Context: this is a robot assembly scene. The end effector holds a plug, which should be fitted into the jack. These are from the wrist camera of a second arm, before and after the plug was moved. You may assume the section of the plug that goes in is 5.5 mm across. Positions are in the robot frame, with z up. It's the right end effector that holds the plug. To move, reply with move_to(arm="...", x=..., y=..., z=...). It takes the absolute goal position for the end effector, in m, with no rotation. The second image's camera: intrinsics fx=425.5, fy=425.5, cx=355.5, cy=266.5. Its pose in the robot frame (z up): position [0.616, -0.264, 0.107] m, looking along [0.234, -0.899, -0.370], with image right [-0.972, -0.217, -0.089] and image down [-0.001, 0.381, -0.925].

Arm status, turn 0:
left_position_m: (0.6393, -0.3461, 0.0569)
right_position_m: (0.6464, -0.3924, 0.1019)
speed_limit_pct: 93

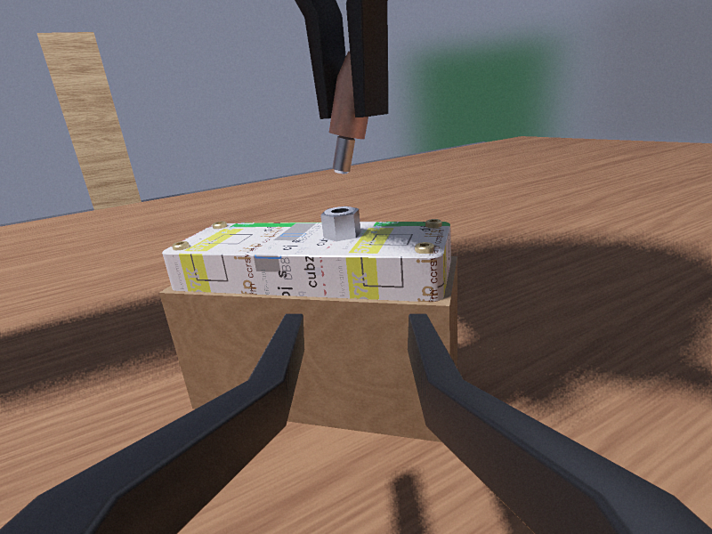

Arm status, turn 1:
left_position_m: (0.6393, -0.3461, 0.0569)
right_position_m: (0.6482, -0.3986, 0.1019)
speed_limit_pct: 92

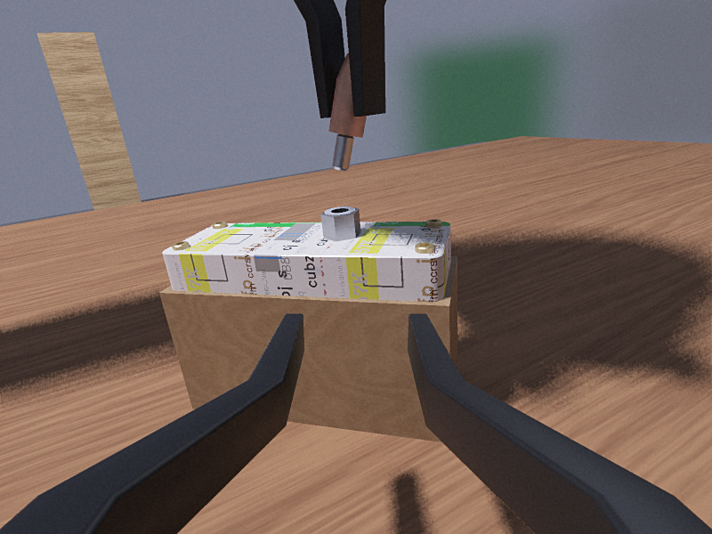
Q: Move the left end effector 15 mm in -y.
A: move_to(arm="left", x=0.6393, y=-0.3611, z=0.0569)
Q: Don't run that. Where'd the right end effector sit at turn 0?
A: (0.6464, -0.3924, 0.1019)
